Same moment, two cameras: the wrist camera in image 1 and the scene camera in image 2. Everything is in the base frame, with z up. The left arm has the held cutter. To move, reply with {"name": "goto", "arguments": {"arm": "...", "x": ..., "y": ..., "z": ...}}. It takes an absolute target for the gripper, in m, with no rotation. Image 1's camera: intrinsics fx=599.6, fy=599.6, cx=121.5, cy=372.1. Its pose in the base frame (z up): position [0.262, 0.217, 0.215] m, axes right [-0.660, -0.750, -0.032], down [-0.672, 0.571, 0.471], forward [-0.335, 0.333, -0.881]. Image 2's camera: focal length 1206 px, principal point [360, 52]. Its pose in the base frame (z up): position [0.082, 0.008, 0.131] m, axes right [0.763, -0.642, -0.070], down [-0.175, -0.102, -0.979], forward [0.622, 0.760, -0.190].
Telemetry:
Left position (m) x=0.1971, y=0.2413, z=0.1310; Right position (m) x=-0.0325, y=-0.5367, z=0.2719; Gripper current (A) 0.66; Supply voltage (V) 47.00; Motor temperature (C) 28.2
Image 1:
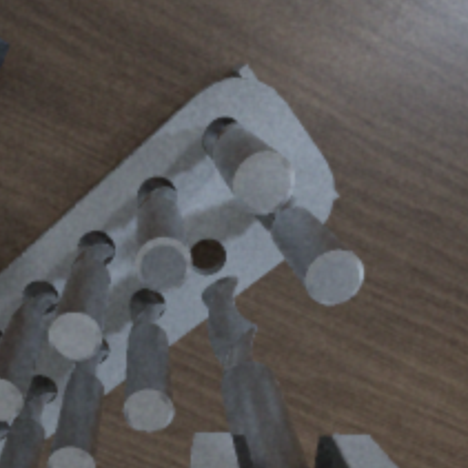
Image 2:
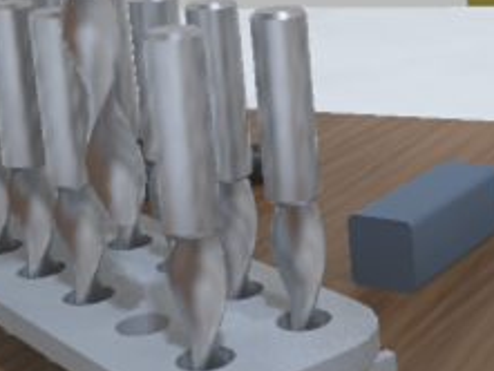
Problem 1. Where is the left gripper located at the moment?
x=0.1971, y=0.2413, z=0.1310
